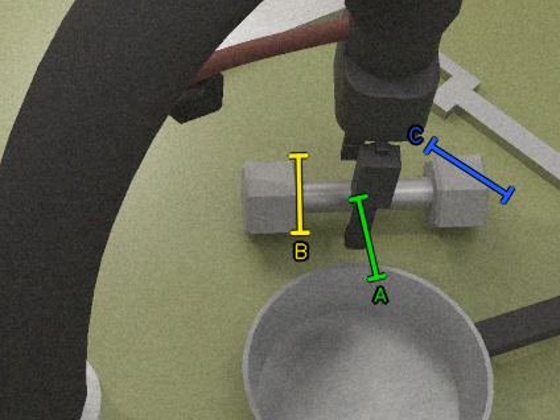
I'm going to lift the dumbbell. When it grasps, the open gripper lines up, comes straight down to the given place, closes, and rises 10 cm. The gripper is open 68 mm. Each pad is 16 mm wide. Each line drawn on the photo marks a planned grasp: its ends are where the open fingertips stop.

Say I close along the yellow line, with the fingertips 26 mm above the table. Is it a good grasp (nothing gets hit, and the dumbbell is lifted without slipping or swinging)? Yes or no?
No
